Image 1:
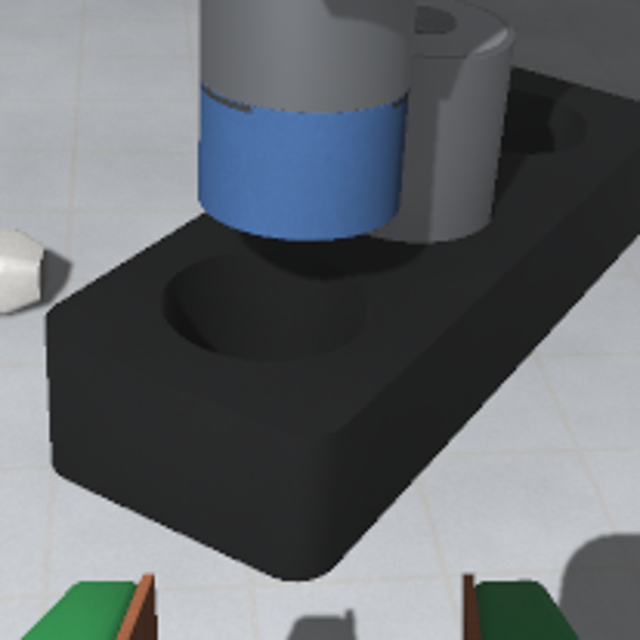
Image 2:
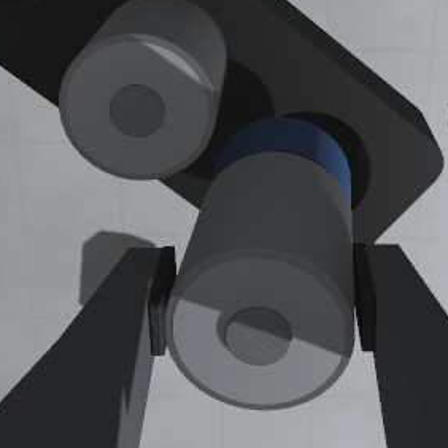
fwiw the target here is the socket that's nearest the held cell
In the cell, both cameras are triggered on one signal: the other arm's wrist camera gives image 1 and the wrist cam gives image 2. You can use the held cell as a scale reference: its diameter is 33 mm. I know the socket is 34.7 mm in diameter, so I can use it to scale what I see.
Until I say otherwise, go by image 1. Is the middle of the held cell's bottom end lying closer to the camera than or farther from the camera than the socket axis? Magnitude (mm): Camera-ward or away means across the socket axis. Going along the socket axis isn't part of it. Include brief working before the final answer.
Image 1: leading end at [299, 200], socket at [266, 302]
Image 2: leading end at [282, 179], socket at [305, 172]
Let g be the gap along the axis, d the offset away from image 1's camera, and s the offset to the right in image 1
s ≈ 4.5 mm
In image 1 it looks 17.1 mm out along the axis: 0.85 g + 0.52 d - 0.01 s = 17.1
In image 2 it looks -5.7 mm across the axis (right is positive): -0.97 d + 0.23 s = -5.7
Solving: g = 15.9 mm, d = 6.9 mm
Answer: Farther, 6.9 mm
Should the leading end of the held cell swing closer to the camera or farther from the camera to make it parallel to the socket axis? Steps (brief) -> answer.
If it were straight, the held cell would be seen about 63° from end-on
It's seen about 67° from end-on
Its rear end leans 67 - 63 = 4° farther from the camera, so its leading end points closer to the camera
Answer: Farther
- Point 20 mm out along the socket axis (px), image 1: [271, 194]
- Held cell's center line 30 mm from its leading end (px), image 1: [307, 20]
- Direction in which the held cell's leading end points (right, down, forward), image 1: [-0.07, 0.89, 0.45]
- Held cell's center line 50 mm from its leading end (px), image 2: [264, 297]
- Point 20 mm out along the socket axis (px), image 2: [308, 207]
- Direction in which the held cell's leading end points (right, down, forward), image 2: [0.06, -0.33, 0.94]
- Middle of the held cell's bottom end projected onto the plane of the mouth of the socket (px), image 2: [282, 153]
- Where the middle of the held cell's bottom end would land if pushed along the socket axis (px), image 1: [294, 282]
